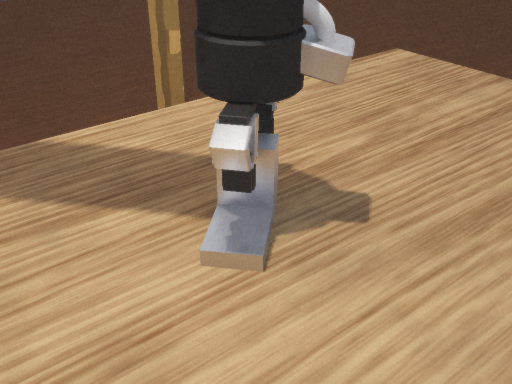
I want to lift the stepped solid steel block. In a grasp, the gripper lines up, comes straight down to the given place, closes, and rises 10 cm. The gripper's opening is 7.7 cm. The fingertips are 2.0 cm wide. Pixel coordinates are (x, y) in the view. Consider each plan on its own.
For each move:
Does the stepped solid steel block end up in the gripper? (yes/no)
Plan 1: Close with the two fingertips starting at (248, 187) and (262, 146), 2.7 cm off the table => no
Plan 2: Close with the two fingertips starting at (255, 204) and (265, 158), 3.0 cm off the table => yes
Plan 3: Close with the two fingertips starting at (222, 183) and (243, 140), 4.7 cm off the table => yes
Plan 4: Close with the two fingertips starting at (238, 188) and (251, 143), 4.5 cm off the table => yes
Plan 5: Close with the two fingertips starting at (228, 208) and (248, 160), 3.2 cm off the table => yes
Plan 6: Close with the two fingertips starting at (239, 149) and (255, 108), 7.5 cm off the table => no
